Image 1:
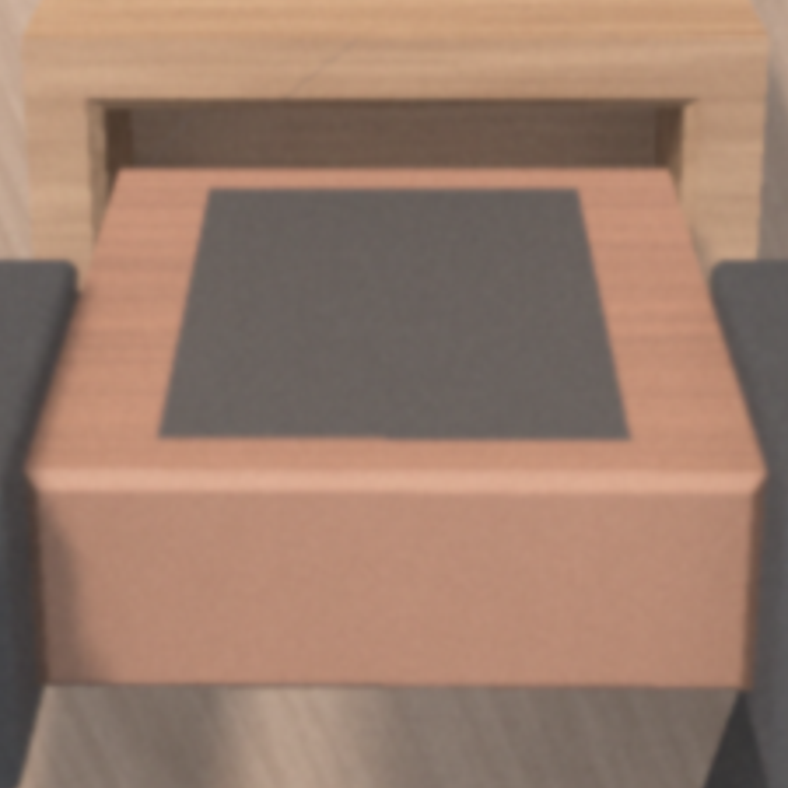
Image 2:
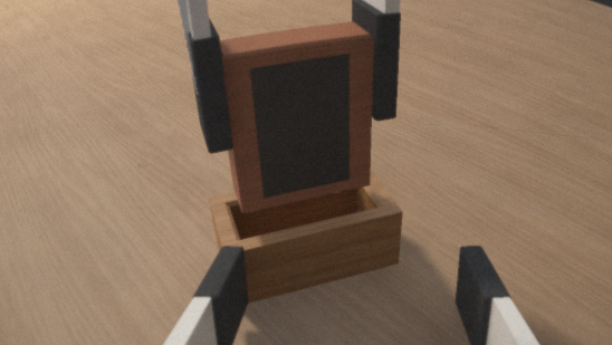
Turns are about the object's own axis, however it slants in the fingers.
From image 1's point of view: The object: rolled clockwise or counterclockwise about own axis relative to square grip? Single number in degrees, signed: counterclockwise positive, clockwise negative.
0
